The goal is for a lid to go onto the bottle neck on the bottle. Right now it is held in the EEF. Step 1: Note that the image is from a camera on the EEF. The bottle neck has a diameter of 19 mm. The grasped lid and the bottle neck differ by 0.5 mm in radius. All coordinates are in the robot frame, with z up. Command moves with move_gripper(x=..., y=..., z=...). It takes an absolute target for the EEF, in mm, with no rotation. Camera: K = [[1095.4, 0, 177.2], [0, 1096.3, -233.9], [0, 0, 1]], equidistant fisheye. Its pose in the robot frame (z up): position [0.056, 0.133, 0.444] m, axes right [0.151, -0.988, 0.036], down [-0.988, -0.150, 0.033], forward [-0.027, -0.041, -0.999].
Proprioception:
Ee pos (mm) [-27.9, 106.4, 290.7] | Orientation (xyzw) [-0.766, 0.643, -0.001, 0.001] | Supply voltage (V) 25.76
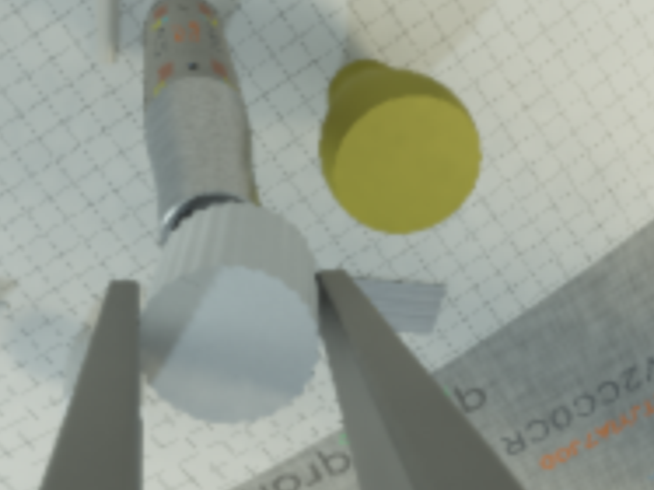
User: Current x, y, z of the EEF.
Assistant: [-27.9, 106.4, 290.7]
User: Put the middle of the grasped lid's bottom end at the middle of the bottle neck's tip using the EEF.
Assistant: move_gripper(x=-28.5, y=109.1, z=277.3)
